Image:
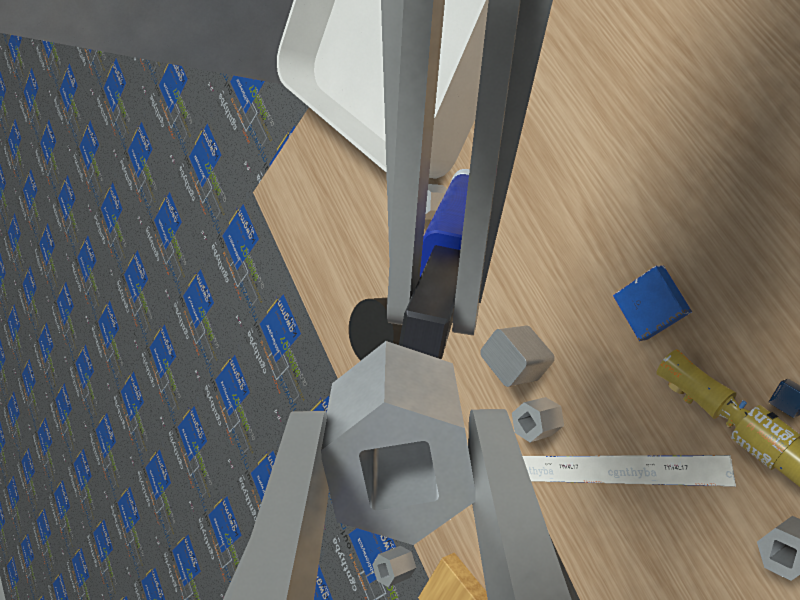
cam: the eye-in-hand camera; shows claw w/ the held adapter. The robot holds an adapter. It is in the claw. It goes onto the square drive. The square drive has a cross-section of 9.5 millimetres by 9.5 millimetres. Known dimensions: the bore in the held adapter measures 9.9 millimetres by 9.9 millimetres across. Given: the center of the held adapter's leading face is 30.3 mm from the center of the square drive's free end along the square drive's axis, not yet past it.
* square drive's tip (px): (422, 337)
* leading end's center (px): (398, 403)
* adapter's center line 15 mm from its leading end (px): (399, 449)
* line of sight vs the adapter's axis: 27.0 degrees
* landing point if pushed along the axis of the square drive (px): (424, 331)
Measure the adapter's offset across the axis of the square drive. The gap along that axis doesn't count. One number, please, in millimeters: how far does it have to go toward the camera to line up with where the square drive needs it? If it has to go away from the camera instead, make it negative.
-1 mm
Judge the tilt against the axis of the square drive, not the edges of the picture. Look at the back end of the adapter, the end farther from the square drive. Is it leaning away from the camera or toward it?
Toward it
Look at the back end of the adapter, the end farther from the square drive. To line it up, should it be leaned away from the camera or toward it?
Away
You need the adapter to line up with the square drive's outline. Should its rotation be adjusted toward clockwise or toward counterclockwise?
It should be adjusted toward clockwise.
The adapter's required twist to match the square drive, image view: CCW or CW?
CW
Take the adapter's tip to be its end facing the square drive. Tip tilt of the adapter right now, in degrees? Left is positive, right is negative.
+9.2°
